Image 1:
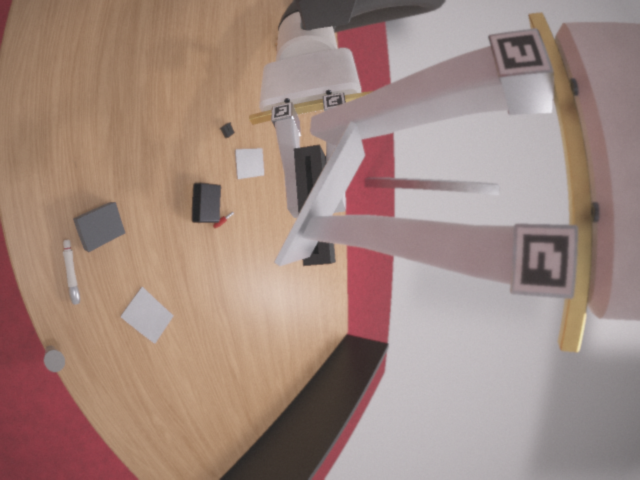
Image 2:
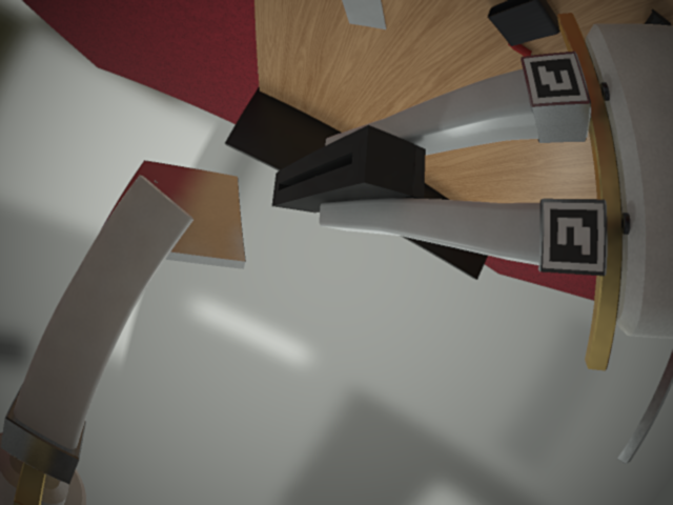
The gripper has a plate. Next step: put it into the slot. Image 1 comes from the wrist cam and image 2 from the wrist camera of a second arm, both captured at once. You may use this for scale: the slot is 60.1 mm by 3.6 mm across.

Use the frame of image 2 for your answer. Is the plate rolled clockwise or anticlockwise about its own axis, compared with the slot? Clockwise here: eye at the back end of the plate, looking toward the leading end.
Clockwise
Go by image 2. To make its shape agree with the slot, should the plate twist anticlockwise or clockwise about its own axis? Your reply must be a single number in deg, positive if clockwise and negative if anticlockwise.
-35
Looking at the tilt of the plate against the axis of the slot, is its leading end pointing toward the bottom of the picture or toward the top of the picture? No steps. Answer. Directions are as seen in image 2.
Down
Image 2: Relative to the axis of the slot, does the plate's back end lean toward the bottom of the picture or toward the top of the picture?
Up
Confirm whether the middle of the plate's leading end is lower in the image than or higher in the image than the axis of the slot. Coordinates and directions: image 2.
Lower
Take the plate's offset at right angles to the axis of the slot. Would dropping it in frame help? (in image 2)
No
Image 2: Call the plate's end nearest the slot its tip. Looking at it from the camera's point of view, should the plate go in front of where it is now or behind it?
front
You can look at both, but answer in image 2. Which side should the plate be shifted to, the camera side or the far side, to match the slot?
The camera side, 3 mm.
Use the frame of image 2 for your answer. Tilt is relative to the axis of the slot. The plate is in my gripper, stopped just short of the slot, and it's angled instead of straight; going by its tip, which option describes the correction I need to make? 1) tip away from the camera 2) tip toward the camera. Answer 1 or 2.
1
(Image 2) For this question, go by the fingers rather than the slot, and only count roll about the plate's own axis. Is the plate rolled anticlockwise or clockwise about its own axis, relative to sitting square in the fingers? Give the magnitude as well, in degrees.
26° clockwise
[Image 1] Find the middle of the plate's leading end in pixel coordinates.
(334, 204)
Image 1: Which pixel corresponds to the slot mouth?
(311, 203)
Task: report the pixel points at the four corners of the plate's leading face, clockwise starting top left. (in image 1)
(360, 153), (364, 155), (309, 256), (305, 254)
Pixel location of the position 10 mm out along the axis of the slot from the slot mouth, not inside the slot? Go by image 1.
(307, 200)
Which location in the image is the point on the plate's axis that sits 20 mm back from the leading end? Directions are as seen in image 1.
(327, 200)
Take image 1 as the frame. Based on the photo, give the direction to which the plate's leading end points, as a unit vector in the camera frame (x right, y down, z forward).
[0.22, -0.02, 0.98]
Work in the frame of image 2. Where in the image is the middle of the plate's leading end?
(239, 212)
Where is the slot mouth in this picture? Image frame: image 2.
(306, 175)
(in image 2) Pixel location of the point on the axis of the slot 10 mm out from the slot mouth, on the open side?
(281, 170)
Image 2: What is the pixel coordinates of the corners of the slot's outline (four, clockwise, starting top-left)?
(278, 183), (352, 151), (351, 163), (277, 191)
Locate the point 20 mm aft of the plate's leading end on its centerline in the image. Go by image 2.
(185, 203)
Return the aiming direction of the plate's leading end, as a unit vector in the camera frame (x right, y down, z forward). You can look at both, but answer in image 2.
[0.87, 0.13, 0.48]
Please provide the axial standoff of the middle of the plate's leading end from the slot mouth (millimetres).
22
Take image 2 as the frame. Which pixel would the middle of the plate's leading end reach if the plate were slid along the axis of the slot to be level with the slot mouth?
(294, 219)
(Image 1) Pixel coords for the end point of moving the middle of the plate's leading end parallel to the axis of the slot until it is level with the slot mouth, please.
(339, 210)
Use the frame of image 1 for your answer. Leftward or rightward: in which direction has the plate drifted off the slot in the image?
Rightward
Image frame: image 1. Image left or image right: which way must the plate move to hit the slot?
Image left
